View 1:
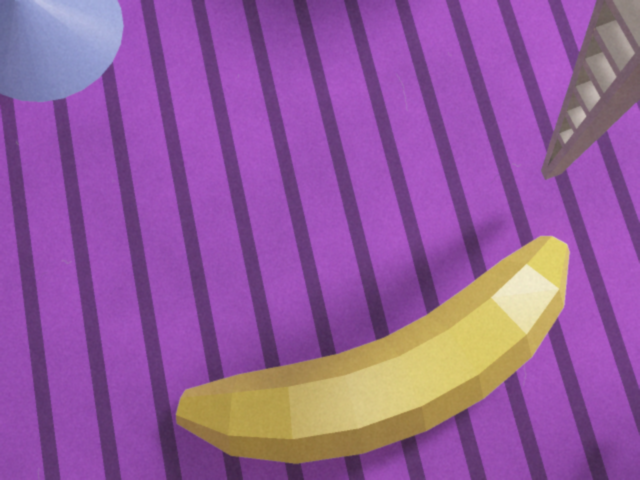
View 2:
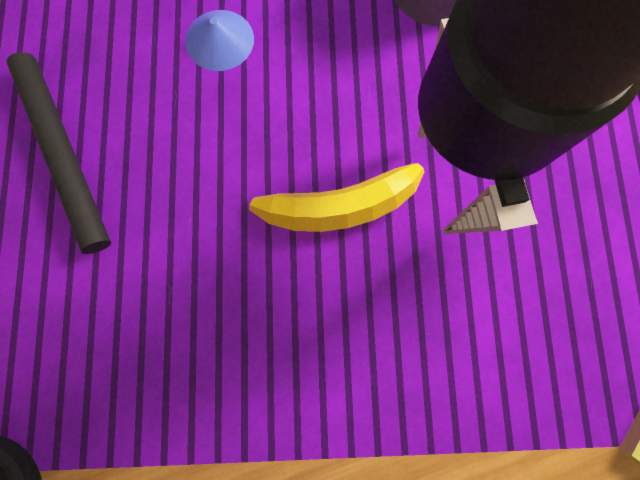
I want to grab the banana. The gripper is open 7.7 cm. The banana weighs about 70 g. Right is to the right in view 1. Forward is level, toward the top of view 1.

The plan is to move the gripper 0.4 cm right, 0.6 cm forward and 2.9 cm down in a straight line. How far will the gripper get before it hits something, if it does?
About 1.9 cm
